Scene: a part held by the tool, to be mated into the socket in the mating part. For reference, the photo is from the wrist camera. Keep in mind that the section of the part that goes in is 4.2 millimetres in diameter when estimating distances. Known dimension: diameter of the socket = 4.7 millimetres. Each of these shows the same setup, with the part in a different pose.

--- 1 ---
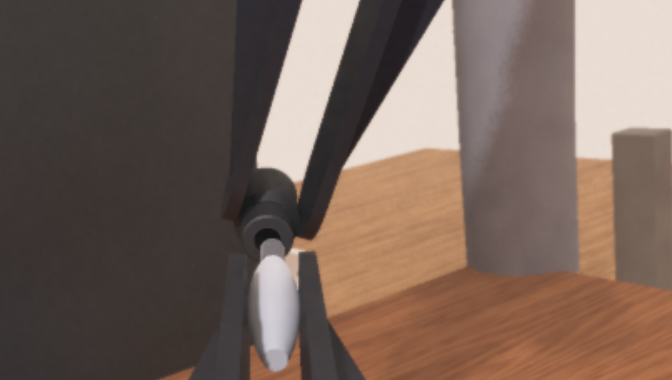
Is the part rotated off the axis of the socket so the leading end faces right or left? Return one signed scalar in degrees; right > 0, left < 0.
0
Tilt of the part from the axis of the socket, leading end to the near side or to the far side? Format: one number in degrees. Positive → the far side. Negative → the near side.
0
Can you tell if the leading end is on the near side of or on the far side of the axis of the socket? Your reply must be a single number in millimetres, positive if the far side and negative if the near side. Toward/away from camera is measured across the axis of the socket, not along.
1.6
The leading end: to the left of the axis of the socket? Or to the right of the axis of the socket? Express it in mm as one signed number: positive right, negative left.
0.8
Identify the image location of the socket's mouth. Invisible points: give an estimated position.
(267, 240)
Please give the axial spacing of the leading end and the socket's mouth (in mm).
0.2 mm

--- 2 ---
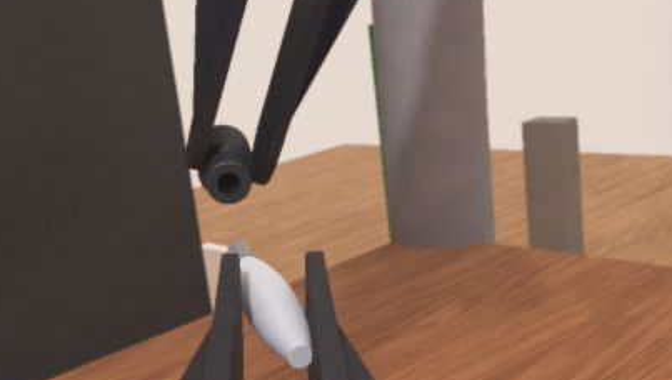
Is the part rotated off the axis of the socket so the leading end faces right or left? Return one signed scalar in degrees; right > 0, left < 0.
-9
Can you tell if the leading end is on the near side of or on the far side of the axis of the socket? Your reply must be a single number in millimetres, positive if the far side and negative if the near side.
3.4
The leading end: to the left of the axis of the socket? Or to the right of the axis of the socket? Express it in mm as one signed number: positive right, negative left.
-0.6
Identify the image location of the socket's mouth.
(229, 183)
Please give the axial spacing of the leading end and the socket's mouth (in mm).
26.5 mm

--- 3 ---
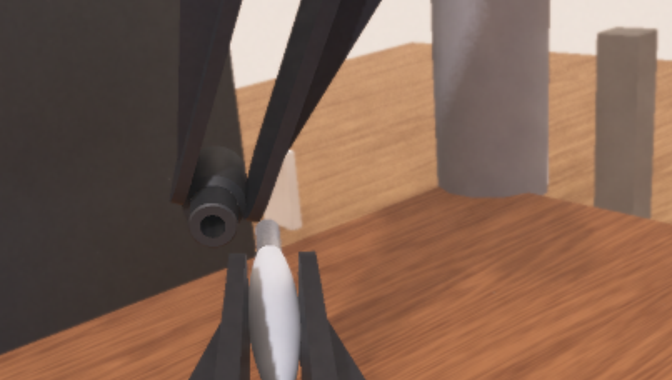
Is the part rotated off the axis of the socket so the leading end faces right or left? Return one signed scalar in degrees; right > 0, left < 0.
-1
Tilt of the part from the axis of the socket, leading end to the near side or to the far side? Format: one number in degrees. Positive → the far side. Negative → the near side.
-8
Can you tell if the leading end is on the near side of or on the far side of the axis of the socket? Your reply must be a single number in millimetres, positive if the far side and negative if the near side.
-3.4
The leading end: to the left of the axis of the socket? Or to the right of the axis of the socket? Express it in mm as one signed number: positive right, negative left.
9.6
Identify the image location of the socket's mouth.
(212, 226)
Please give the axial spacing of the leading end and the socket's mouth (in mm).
6.8 mm

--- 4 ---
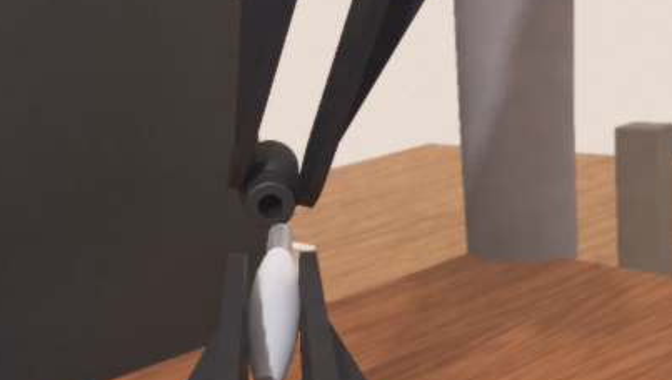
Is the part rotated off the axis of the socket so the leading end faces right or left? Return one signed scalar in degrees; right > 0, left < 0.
4
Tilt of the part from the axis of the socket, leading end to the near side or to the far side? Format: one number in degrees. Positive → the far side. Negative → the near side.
-11
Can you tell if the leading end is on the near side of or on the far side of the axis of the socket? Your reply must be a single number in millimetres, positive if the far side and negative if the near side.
0.6
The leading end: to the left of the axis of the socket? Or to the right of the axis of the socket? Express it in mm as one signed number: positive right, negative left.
1.7
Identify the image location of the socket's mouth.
(270, 206)
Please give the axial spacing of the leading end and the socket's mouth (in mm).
11.8 mm

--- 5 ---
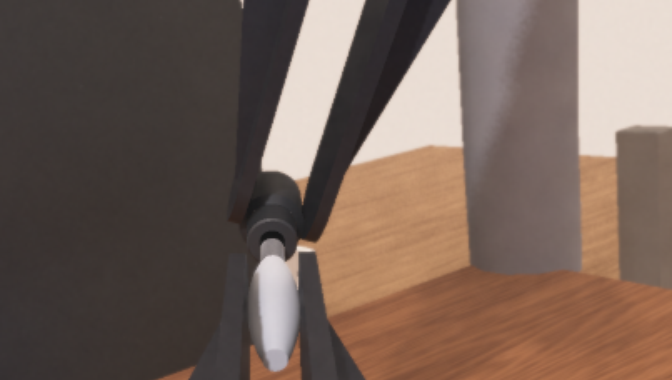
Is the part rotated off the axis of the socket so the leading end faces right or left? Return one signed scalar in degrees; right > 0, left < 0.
0
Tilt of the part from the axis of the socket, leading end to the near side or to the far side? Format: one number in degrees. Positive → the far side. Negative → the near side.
0
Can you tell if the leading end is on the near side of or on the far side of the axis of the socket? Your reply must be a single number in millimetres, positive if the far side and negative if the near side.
0.0
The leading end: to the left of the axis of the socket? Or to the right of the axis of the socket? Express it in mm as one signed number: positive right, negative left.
0.0
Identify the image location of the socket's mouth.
(272, 242)
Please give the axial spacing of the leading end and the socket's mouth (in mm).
2.8 mm

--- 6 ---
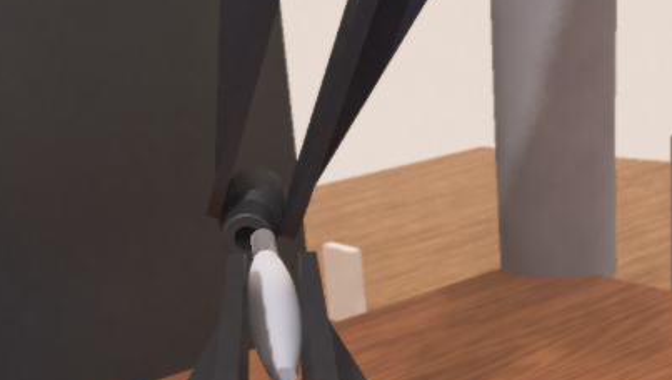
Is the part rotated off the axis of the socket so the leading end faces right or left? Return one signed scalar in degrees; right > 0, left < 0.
-9
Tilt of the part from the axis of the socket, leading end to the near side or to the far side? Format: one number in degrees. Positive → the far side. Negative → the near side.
-6
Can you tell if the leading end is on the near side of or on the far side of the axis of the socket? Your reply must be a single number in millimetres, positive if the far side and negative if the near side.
-1.8
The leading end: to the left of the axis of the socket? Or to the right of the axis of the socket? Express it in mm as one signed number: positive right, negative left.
2.6
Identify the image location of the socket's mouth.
(247, 238)
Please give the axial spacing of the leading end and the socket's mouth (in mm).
3.2 mm
